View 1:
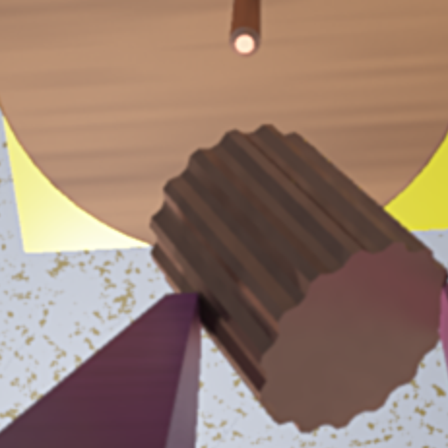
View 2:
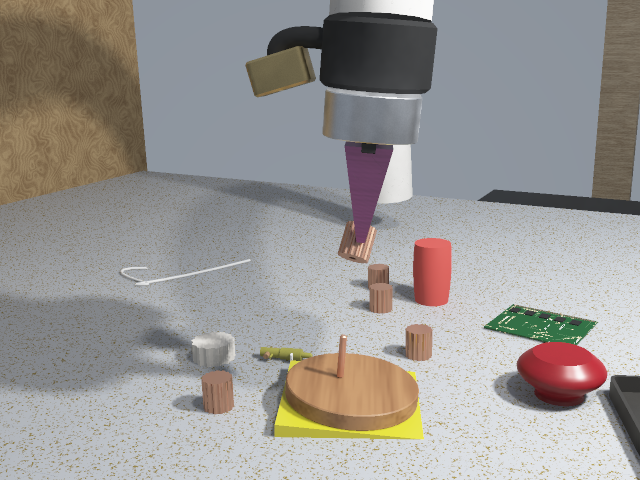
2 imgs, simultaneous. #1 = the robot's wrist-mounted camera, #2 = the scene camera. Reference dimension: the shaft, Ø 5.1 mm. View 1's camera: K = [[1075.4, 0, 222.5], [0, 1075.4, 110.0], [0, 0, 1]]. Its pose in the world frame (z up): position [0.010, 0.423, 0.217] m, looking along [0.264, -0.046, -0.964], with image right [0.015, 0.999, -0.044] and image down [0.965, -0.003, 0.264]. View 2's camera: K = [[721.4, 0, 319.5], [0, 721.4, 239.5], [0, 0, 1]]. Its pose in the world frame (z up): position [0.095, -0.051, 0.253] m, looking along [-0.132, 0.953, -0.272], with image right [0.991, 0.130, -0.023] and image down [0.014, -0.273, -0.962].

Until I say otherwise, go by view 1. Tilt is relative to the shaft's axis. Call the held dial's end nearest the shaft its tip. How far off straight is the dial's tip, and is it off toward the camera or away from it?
8°, toward the camera

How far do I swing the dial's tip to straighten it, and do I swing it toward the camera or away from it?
8°, away from the camera
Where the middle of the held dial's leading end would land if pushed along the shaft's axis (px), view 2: [346, 335]
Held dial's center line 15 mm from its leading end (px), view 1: [311, 290]
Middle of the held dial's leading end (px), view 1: [238, 212]

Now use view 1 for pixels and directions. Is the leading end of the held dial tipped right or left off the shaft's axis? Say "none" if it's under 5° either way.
Left

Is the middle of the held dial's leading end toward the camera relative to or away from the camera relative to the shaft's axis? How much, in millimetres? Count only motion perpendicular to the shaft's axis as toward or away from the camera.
2 mm away
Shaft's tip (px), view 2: [343, 335]
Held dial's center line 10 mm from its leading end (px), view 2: [356, 244]
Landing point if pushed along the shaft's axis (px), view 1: [246, 54]
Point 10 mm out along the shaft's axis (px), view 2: [344, 322]

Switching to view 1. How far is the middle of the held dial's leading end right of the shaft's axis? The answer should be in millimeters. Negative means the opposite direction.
0

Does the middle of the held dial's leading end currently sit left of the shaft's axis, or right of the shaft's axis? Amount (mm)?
0 mm
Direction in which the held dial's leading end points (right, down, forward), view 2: [-0.28, 0.93, -0.23]
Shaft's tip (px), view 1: [244, 44]
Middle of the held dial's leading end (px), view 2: [352, 258]
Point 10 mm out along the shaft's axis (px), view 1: [243, 63]
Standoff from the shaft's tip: 57 mm
